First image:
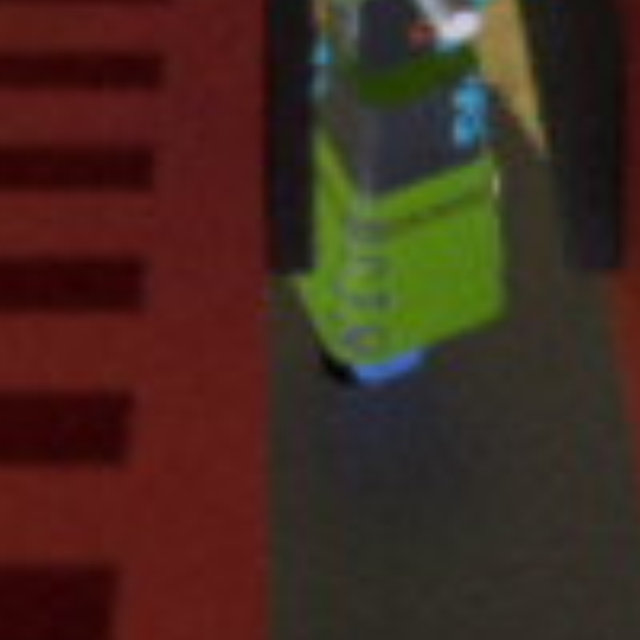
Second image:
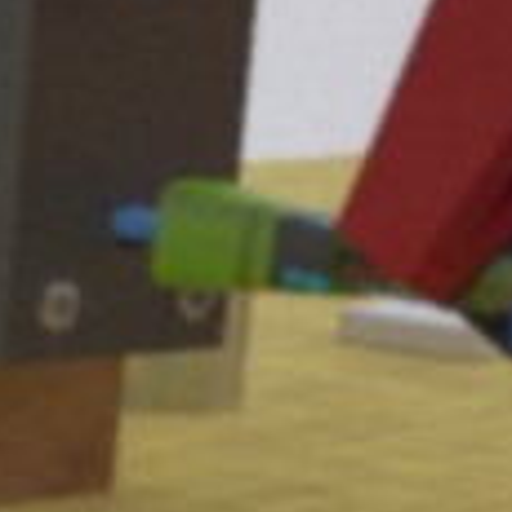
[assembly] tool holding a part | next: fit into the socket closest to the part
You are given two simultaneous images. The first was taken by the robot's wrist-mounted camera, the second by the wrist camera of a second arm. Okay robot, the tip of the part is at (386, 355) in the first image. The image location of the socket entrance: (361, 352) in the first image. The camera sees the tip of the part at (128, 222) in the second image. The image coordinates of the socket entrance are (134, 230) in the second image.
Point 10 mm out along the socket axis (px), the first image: (365, 239)
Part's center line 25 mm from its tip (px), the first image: (401, 54)
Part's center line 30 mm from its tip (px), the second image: (397, 269)
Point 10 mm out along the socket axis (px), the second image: (218, 245)
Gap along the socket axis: 0.1 mm
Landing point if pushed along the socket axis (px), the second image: (126, 222)
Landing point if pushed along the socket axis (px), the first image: (386, 357)
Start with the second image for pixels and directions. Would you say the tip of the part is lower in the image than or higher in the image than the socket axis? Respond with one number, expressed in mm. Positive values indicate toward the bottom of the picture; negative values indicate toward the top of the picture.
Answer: -0.6
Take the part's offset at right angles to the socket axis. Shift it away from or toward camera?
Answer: Away
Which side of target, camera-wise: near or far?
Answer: Near.
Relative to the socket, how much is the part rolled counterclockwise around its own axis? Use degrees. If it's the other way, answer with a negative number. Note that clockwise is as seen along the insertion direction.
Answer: -3
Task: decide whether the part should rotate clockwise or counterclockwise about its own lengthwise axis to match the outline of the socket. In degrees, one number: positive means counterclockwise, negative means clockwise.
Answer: 3
